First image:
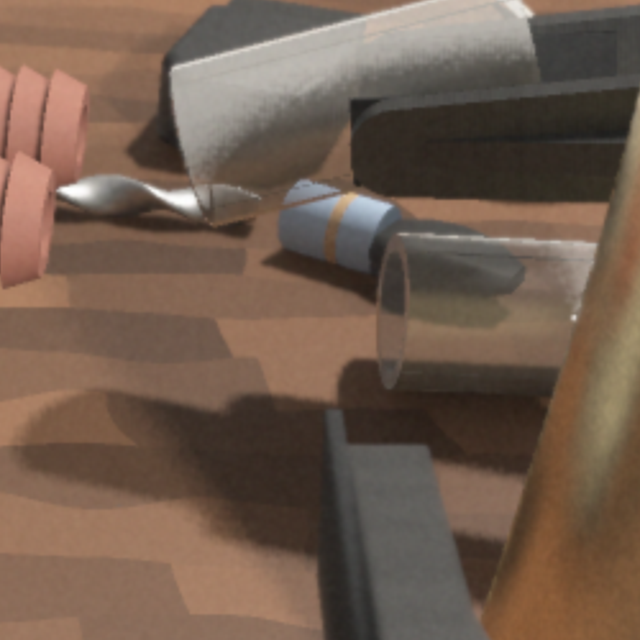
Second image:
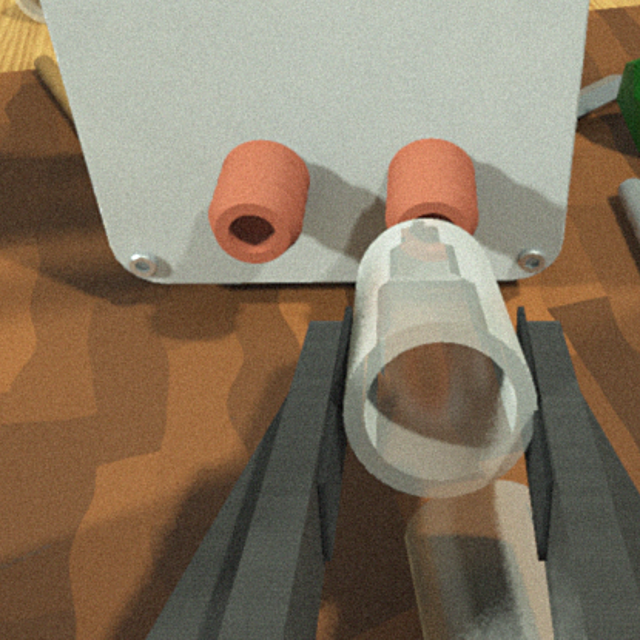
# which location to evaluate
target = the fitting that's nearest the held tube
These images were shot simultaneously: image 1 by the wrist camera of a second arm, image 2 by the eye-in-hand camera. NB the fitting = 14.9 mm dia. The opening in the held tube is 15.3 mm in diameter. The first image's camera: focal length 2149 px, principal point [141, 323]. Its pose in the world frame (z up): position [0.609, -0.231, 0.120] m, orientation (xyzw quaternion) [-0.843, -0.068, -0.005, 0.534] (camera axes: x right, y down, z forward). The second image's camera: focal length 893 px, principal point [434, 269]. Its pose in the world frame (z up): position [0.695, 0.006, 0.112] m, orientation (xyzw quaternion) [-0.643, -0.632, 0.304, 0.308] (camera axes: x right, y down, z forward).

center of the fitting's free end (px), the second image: [432, 232]
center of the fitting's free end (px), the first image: [82, 135]
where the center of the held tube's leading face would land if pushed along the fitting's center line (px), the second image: [424, 229]
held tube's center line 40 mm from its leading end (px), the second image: [440, 409]
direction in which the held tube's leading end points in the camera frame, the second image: [-0.05, -0.30, 0.95]

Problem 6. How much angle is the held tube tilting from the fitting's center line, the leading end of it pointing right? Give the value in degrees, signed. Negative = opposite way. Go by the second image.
-2
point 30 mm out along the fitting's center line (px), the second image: [435, 370]
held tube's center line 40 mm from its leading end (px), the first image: [528, 61]
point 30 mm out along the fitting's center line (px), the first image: [334, 164]
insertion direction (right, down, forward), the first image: [-0.99, -0.12, 0.06]

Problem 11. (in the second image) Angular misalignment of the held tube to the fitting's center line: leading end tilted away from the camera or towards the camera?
away

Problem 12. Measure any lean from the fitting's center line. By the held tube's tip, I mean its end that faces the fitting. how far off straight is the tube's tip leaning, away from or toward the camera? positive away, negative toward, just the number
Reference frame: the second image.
+21°
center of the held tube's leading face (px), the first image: [192, 147]
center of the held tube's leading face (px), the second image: [424, 283]
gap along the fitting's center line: 13.2 mm

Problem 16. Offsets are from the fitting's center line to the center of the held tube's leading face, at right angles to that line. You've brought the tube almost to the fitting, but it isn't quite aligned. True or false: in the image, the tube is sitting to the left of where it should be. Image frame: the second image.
True

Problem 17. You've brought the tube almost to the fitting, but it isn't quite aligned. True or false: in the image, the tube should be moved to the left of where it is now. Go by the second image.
False
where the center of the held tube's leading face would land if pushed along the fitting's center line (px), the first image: [81, 134]

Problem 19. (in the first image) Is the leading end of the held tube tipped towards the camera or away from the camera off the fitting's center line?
away
